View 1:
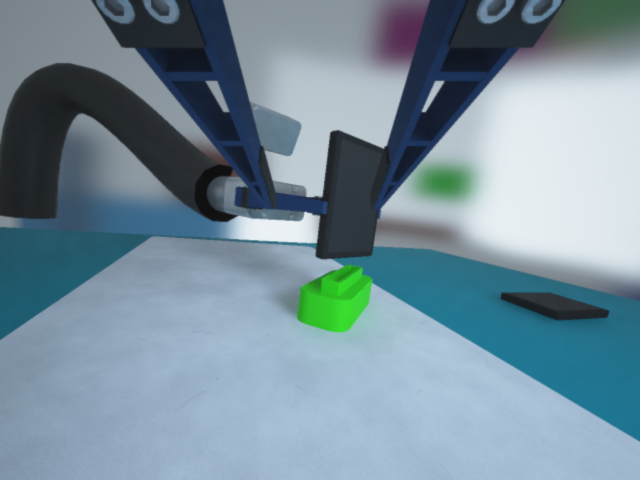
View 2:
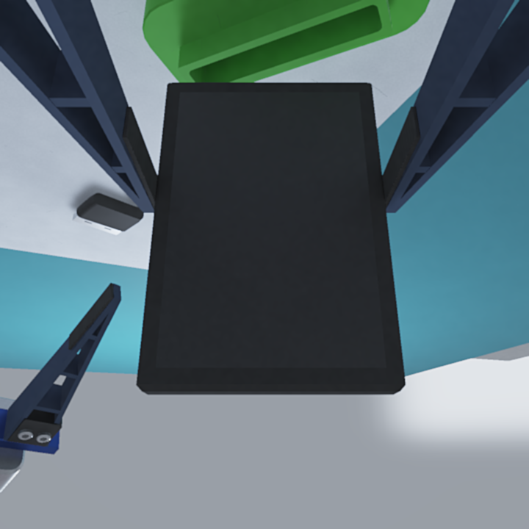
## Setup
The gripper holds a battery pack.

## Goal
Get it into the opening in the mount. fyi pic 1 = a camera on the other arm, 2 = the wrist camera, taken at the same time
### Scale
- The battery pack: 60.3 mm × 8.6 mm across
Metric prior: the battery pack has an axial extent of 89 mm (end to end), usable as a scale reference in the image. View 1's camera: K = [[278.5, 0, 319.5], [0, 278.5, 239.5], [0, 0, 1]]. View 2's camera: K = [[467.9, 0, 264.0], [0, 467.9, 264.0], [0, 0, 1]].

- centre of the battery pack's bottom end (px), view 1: [345, 256]
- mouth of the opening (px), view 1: [344, 272]
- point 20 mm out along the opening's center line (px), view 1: [348, 248]
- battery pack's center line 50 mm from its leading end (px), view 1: [354, 193]
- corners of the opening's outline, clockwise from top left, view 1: [325, 278], [349, 265], [359, 267], [338, 281]
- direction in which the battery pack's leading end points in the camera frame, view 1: [-0.12, 0.98, 0.13]
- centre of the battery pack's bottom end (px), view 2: [269, 89]
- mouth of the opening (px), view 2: [280, 51]
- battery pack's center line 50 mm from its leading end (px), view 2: [270, 239]
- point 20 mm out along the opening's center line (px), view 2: [281, 103]
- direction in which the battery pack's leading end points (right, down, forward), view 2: [0.00, -0.92, 0.38]
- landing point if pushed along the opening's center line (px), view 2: [269, 56]
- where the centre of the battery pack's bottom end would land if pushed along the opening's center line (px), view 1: [343, 273]
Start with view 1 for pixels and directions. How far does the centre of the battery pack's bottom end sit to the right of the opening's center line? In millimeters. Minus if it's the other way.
-0.8
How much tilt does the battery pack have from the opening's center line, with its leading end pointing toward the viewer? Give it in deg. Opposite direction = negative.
0.0
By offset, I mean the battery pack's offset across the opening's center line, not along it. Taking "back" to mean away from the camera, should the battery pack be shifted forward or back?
back
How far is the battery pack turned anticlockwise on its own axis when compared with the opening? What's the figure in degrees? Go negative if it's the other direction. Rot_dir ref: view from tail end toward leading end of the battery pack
-23.9
